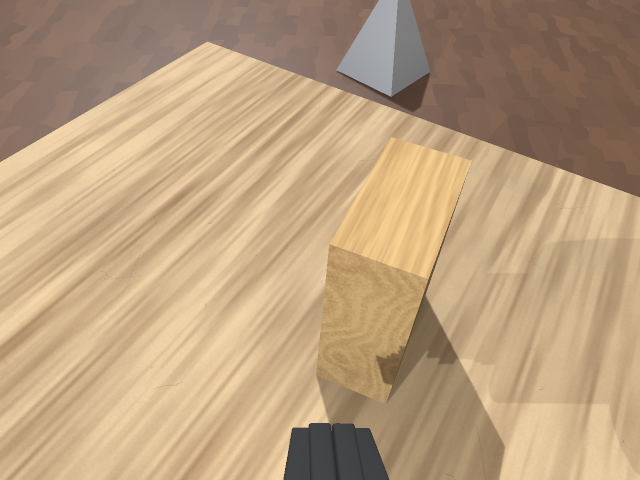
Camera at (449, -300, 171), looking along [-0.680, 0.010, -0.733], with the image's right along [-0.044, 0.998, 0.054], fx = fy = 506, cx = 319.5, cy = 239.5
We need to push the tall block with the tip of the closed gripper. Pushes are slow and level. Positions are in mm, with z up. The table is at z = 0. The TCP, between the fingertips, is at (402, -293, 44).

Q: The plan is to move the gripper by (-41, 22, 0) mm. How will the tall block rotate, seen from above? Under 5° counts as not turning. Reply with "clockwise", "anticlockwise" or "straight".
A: anticlockwise
